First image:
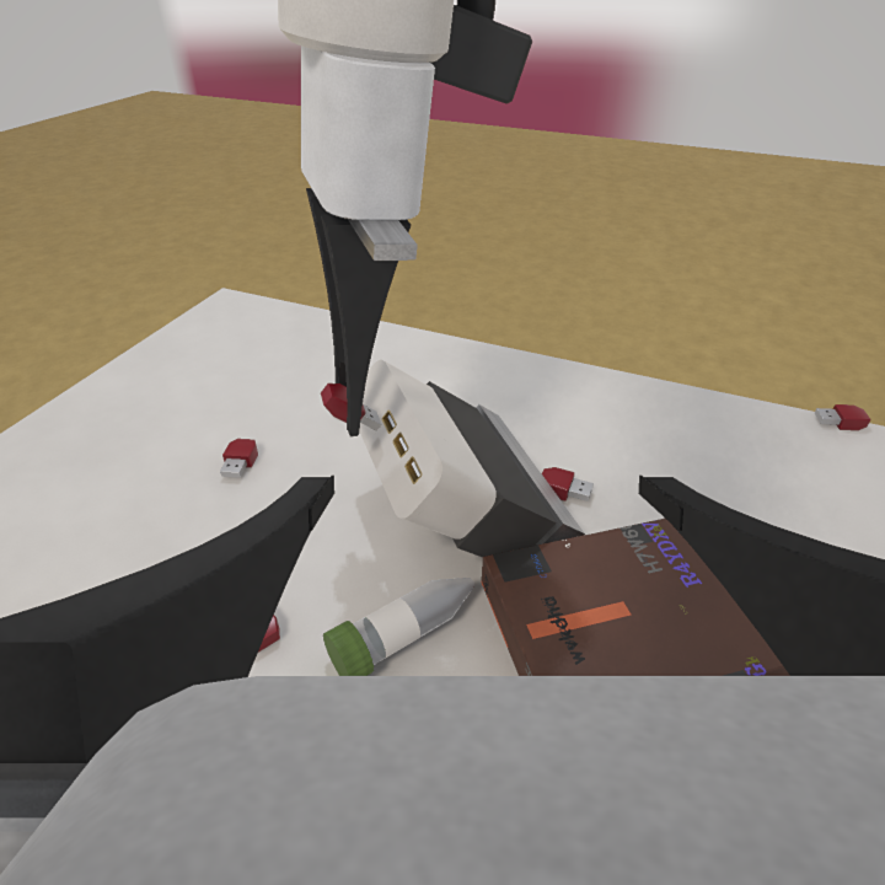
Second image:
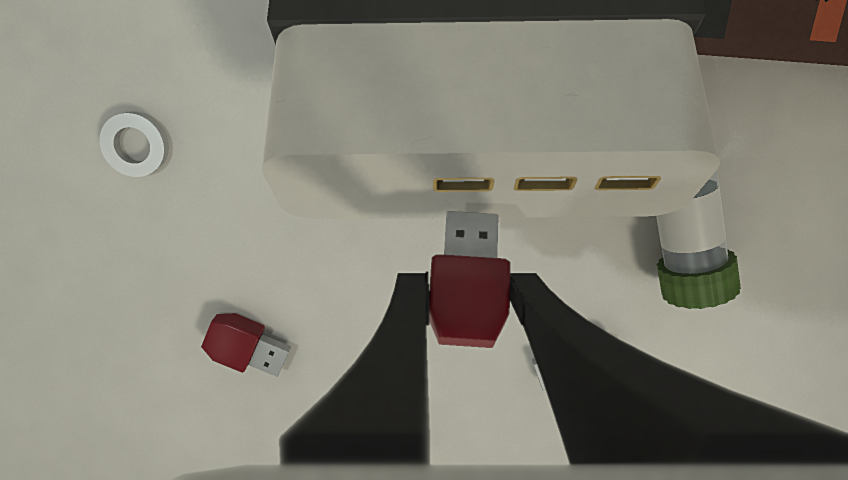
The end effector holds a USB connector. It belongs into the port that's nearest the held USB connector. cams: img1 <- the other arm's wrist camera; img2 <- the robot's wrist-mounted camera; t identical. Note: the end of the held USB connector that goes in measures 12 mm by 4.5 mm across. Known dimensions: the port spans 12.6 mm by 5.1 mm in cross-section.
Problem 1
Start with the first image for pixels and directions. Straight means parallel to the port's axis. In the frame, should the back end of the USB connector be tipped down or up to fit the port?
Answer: down

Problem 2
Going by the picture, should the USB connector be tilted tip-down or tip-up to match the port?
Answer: tip-up

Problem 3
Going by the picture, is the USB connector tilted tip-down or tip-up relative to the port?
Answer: tip-down

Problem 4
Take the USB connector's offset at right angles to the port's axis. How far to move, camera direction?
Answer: 1 mm away from the camera.

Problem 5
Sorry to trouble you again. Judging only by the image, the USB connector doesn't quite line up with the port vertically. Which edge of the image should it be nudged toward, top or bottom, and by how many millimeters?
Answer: Top, 2 mm

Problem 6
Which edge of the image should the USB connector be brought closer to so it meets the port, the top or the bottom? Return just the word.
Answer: top

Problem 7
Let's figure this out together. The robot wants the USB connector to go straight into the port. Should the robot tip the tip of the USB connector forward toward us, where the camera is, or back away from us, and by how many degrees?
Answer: Back away from us, 4 degrees.

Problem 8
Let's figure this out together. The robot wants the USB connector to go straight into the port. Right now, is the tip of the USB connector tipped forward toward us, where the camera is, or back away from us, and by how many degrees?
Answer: Forward toward us, 4 degrees.
